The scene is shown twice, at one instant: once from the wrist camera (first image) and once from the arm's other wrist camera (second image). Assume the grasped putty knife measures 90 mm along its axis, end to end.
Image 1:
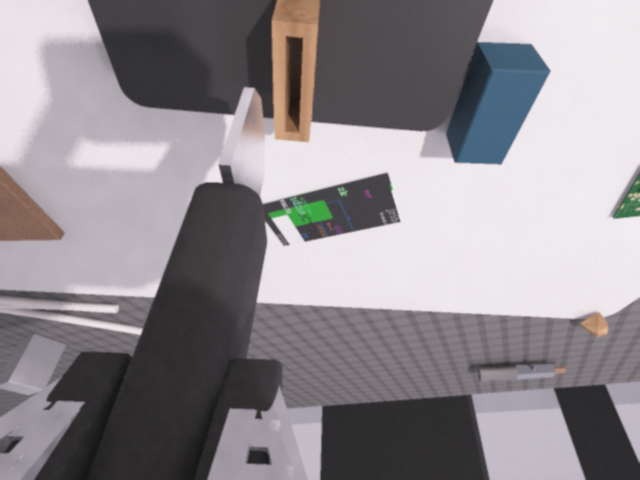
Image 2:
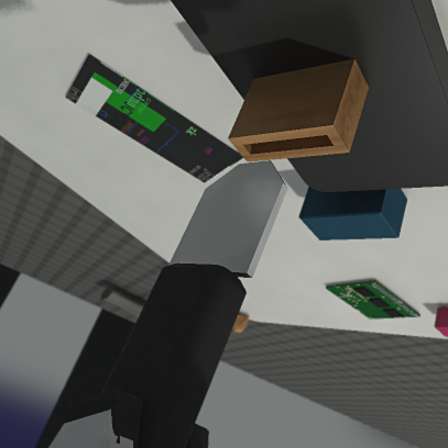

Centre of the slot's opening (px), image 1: [293, 89]
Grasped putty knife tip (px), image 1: [260, 116]
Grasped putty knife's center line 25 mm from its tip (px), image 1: [242, 187]
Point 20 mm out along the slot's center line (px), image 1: [286, 134]
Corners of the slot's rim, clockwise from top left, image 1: [285, 35], [303, 37], [299, 132], [285, 131]
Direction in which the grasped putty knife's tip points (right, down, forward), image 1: [0.06, -0.80, 0.60]
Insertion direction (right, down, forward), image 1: [0.03, -0.79, 0.62]
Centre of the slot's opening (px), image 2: [286, 145]
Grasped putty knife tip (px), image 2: [255, 163]
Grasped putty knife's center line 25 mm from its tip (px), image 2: [218, 246]
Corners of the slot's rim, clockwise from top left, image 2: [242, 144], [327, 134], [333, 145], [250, 154]
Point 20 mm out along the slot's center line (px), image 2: [264, 205]
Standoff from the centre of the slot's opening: 11.8 mm
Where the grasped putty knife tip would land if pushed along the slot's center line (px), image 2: [269, 128]
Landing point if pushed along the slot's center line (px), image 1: [266, 91]
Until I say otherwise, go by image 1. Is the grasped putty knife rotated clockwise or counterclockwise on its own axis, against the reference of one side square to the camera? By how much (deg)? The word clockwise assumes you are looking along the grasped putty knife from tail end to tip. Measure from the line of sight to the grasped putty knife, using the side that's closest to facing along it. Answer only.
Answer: 18 deg counterclockwise
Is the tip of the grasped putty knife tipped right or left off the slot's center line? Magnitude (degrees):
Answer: 1 deg right
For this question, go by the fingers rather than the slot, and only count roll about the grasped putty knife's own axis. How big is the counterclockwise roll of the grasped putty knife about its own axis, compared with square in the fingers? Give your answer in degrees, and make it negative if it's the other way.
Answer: 0
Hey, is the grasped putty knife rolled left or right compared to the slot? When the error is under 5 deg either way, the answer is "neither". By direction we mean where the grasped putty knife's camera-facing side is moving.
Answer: neither
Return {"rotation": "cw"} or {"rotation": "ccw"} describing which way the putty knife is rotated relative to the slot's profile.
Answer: {"rotation": "ccw"}
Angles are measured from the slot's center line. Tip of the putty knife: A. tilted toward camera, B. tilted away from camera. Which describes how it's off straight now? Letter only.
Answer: A
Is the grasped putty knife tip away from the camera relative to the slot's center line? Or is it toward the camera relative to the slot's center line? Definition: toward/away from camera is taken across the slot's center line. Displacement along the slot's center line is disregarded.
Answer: Away
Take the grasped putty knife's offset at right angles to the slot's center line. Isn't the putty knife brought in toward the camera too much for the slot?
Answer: No
